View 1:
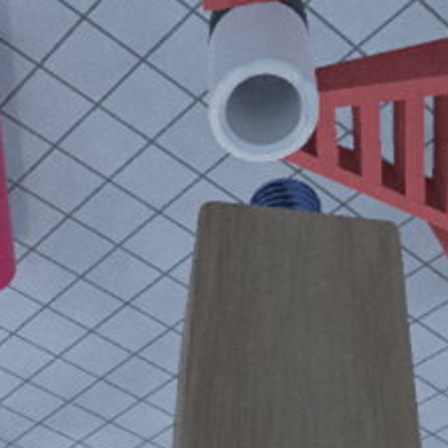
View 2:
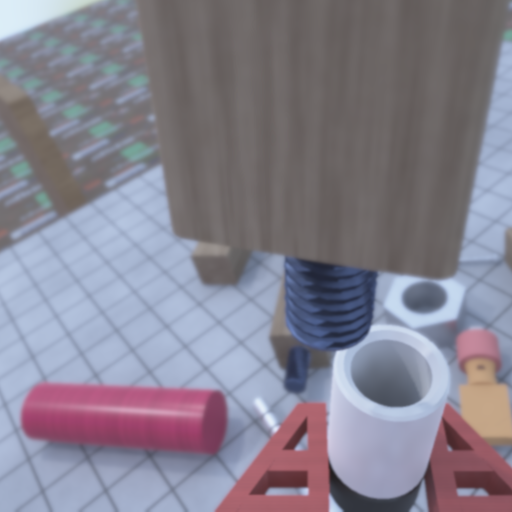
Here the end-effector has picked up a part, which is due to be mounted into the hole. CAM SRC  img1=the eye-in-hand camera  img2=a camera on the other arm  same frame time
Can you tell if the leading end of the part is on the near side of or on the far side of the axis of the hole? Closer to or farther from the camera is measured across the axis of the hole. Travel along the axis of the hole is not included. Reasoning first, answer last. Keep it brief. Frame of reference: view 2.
View 2: tip at (329, 320), hole at (391, 367)
View 1: tip at (284, 208), hole at (263, 113)
Let g be the gap along the axis, d the offset away from view 2's camera, and s the offset to the right in view 2
s ≈ -8.1 mm
In view 2 it looks 3.5 mm out along the axis: 0.62 g + 0.78 d + 0.07 s = 3.5
In view 1 it looks 1.8 mm across the axis (right is positive): -0.99 d + 0.14 s = 1.8
Solving: g = 10.3 mm, d = -3.0 mm
Final answer: near side

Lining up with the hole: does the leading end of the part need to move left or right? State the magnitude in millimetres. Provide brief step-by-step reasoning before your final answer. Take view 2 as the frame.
Tip at (329, 320), hole at (391, 367)
Gap along the axis ≈ 10.5 mm
Pushed straight in, it lands at (325, 376)
Its miss has a component of 64.8 px left
Scale that way ≈ 8.04 px/mm
Offset = 64.8 / 8.04 = 8.1 mm
Final answer: right, 8.1 mm

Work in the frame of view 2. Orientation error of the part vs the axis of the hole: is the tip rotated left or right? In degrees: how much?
right, 1°

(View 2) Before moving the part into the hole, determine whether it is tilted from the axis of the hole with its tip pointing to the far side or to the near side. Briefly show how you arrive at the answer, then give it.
If it were straight, the part would be seen about 42° from end-on
It's seen about 44° from end-on
Its back end leans 44 - 42 = 2° to the far side, so its tip points to the near side
Final answer: near side
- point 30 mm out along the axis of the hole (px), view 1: (272, 237)
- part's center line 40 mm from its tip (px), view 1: (284, 412)
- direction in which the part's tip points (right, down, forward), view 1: [0.09, -0.73, 0.68]
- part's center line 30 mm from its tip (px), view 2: (338, 59)
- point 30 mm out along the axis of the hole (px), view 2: (427, 167)
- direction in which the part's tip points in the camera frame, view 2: [0.01, 0.81, 0.59]
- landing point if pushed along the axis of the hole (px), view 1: (281, 168)
